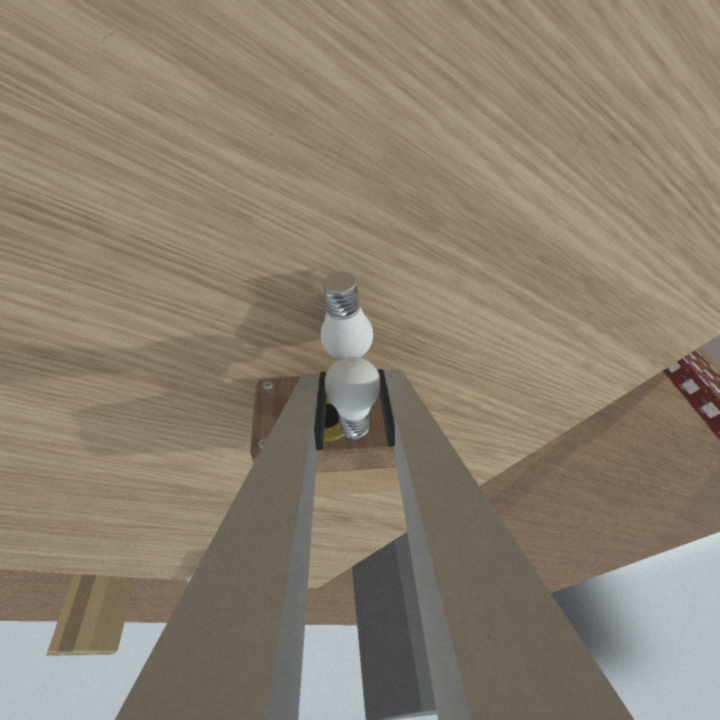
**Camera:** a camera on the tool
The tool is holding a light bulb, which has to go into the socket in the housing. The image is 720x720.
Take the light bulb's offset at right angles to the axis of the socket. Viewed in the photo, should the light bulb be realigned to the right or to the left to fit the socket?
Left
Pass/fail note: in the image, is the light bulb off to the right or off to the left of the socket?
Off to the right
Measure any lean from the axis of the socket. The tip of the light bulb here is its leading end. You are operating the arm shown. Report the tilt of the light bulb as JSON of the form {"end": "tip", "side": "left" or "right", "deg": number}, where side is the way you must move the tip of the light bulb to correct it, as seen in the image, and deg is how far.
{"end": "tip", "side": "left", "deg": 4.1}
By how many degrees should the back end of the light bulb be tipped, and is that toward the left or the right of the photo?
4.1°, toward the right.
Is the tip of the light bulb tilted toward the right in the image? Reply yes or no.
yes
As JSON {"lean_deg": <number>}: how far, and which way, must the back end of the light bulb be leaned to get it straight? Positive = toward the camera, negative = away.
{"lean_deg": 2.5}
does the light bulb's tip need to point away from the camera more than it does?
yes
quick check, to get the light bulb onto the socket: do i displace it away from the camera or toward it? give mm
away from the camera, 7 mm
